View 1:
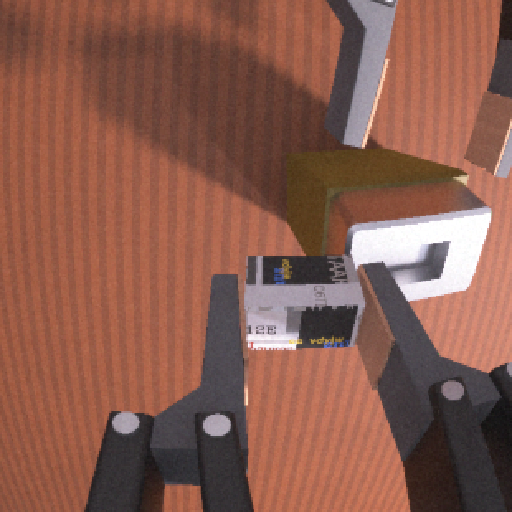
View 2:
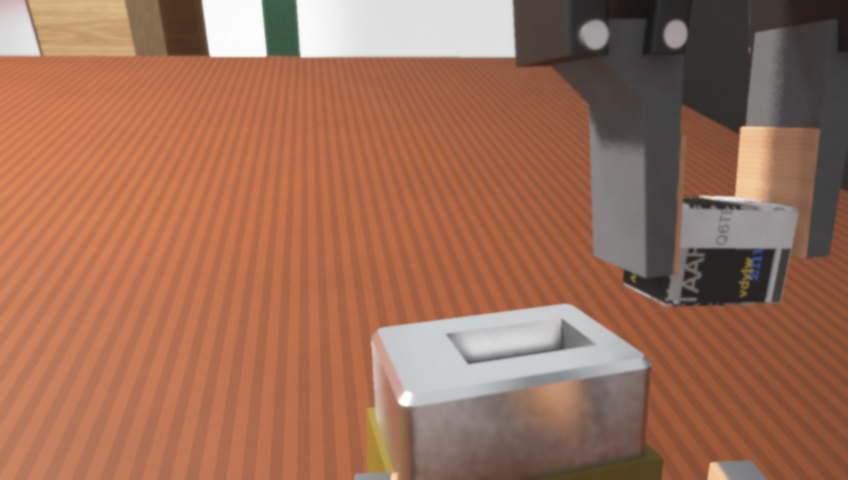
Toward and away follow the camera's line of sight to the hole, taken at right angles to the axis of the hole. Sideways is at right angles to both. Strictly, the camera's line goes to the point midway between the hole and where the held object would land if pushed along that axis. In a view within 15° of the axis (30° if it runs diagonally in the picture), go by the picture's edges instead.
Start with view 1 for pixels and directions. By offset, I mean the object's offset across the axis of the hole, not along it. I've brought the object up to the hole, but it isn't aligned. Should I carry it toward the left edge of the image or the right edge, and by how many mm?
The right edge, 31.0 mm
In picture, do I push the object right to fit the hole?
Yes
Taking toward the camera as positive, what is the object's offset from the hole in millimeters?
24.4 mm
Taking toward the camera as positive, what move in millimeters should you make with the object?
-24.4 mm
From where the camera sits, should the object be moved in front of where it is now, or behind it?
behind
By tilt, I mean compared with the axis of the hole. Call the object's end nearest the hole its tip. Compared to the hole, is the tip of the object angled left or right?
Right.
